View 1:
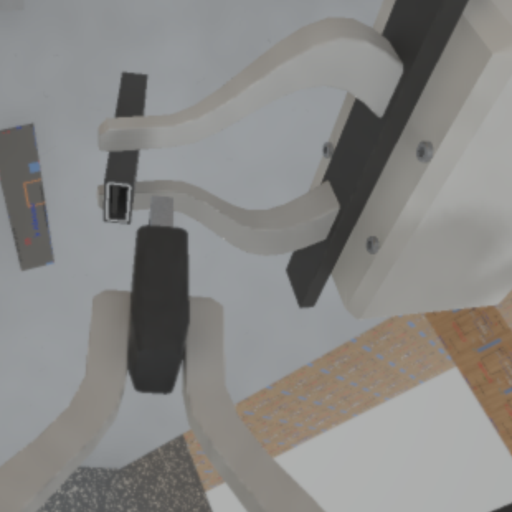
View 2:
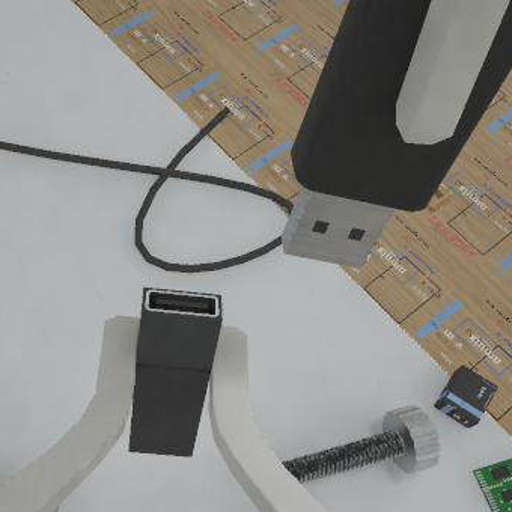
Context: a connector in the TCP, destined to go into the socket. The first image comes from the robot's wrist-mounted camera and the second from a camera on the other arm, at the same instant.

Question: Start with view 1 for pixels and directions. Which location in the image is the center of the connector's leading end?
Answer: (159, 218)
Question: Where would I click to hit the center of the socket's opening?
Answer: (117, 202)
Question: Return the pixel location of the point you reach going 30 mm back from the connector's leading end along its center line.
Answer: (157, 328)
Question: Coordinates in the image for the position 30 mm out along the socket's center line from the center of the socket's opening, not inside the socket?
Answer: (104, 299)
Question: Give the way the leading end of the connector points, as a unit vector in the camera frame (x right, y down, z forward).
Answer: [0.04, -0.77, 0.63]
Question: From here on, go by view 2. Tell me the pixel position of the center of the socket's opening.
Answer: (182, 303)
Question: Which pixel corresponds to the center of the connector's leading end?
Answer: (320, 252)
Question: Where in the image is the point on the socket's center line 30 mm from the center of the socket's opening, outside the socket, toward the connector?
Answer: (206, 147)
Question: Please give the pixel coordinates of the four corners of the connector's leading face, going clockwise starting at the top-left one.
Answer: (280, 236), (355, 251), (361, 270), (283, 254)
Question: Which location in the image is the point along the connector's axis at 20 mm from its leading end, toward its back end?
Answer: (383, 125)
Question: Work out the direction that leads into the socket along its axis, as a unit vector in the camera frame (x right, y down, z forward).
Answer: [-0.10, 0.69, 0.71]
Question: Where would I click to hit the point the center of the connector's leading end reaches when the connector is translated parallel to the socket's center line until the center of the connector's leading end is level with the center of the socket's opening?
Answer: (286, 352)
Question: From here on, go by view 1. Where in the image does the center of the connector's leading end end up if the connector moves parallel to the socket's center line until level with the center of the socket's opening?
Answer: (166, 150)
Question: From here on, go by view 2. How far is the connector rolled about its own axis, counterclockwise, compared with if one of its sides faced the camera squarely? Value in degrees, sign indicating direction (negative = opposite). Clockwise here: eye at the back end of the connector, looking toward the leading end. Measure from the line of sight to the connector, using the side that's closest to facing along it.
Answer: +23
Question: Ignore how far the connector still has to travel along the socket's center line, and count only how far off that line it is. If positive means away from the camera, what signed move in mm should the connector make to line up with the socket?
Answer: +6.4 mm
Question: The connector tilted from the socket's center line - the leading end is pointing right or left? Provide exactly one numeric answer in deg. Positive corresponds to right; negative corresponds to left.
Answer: -6
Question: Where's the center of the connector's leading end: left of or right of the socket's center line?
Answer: right
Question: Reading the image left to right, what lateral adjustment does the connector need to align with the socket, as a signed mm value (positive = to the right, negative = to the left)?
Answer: -20.0 mm
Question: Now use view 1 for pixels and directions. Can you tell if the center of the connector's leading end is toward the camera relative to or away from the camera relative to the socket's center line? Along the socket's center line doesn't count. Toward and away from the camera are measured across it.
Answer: toward
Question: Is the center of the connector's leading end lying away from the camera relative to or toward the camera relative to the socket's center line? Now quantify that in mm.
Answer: toward, 18.5 mm
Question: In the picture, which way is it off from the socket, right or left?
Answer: right
